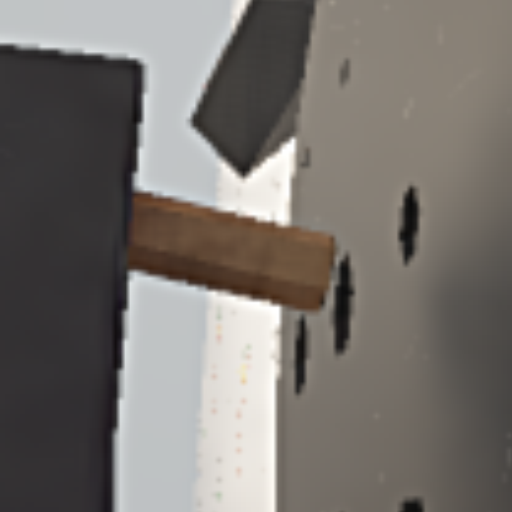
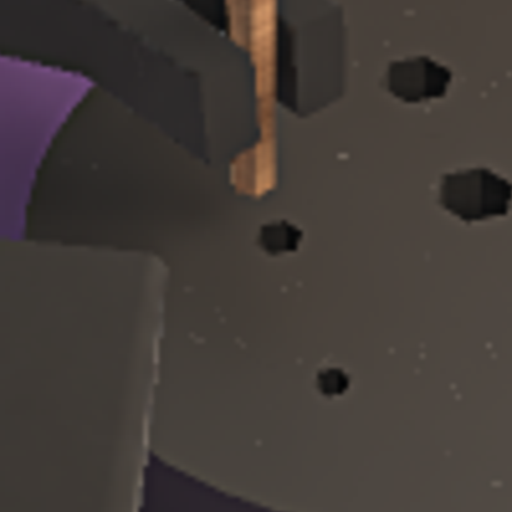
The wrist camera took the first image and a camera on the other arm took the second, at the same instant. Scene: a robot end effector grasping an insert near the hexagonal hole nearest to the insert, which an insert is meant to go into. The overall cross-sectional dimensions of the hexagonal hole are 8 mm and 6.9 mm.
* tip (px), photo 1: (328, 274)
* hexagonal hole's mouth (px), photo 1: (409, 224)
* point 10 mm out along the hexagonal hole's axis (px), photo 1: (301, 217)
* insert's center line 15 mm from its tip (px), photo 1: (160, 236)
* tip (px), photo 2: (253, 180)
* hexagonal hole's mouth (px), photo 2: (278, 237)
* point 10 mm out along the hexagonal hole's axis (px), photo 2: (274, 191)
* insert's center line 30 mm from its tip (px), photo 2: (251, 48)
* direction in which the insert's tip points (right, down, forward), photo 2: [-0.06, 0.64, 0.77]
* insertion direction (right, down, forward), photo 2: [0.00, 0.75, 0.66]
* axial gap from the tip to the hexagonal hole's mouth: 7.8 mm
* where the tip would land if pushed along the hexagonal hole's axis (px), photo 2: (256, 216)
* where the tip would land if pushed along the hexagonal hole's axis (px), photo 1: (415, 279)
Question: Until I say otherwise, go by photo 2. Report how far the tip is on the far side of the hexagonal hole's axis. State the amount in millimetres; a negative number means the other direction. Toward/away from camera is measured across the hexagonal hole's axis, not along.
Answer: 5.3
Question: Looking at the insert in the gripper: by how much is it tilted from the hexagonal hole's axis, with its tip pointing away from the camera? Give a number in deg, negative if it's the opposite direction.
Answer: 9.0
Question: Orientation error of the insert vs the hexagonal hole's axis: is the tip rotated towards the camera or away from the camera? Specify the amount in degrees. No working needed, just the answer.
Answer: away, 9.0°
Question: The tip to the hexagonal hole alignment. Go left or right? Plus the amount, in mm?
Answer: right, 3.2 mm
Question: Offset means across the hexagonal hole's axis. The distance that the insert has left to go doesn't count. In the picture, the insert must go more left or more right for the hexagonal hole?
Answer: More right
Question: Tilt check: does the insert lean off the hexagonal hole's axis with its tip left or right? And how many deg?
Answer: left, 2.5°
